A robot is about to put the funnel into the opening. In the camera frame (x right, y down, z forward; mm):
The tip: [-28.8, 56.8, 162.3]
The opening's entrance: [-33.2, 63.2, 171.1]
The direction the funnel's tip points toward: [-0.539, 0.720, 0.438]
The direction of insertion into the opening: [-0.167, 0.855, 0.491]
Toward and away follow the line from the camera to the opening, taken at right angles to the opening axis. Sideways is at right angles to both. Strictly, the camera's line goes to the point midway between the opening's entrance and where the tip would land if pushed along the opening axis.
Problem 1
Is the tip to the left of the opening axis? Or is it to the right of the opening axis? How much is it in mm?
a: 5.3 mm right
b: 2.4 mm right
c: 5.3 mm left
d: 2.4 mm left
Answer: b
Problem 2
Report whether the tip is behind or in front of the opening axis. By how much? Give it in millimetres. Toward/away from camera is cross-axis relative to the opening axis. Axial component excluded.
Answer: 4.6 mm in front
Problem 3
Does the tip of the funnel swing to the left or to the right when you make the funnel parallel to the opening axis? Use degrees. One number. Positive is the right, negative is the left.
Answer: +23
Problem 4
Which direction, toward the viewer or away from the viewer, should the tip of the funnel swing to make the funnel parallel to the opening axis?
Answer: Toward
